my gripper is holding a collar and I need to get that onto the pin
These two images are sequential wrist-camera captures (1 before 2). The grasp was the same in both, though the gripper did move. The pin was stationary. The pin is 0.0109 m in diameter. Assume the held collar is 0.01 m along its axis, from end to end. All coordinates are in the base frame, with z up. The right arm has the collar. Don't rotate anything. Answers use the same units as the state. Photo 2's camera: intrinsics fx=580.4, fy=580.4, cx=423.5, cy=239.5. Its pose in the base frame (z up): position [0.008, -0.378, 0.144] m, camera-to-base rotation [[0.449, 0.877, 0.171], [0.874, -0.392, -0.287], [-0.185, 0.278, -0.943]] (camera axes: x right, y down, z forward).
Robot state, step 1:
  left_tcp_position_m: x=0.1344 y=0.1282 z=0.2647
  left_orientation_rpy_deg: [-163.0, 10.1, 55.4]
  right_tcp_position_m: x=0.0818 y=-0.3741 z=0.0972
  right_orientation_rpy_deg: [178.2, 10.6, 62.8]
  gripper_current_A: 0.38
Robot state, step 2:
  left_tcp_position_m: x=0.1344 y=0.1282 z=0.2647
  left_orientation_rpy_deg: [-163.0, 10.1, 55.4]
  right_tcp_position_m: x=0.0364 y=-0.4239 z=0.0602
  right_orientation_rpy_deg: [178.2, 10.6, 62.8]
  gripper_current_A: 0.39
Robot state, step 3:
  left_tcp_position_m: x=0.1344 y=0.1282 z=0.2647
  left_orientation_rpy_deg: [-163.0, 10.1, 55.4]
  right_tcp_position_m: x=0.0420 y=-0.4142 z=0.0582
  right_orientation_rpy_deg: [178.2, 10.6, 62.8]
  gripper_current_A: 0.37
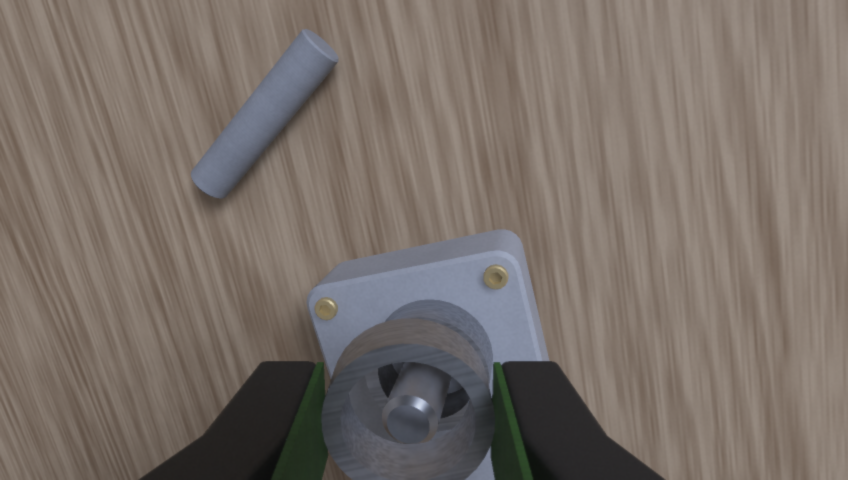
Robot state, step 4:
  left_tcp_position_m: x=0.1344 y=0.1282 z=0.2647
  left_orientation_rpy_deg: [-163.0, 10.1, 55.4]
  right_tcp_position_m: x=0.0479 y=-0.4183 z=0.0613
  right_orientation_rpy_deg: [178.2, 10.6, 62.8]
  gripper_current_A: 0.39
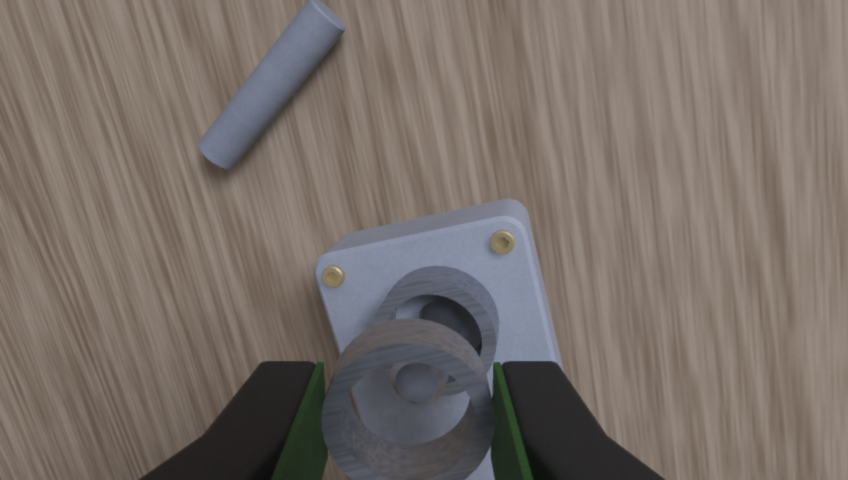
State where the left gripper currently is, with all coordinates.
x=0.1344 y=0.1282 z=0.2647
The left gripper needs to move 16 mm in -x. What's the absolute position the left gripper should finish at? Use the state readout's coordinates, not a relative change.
x=0.1184 y=0.1282 z=0.2647
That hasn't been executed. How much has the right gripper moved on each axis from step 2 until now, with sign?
x=0.0115 y=0.0056 z=0.0011
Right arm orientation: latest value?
[178.2, 10.6, 62.8]
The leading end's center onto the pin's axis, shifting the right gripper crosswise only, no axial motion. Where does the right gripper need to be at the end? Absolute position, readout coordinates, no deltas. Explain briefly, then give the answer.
Now at x=0.0479 y=-0.4183 z=0.0613
Move by x=0.0021 y=-0.0013 z=0.0000
x: 0.0479 + 0.0021 = 0.0500
y: -0.4183 - 0.0013 = -0.4196
z: 0.0613 + 0.0000 = 0.0613
Answer: x=0.0500 y=-0.4196 z=0.0613
